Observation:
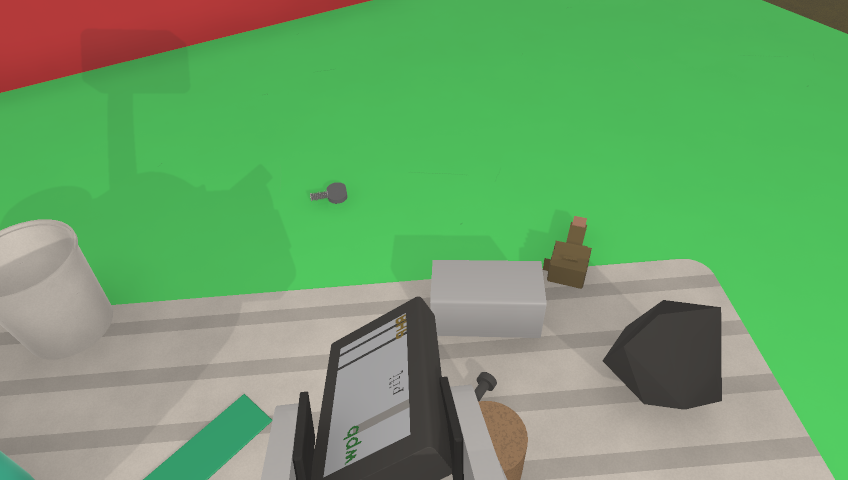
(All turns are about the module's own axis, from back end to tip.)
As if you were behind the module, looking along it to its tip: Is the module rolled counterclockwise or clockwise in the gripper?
Counterclockwise
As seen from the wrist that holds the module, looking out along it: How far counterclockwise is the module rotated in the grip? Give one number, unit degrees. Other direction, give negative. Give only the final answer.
30
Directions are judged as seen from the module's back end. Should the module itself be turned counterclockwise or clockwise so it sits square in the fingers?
Clockwise
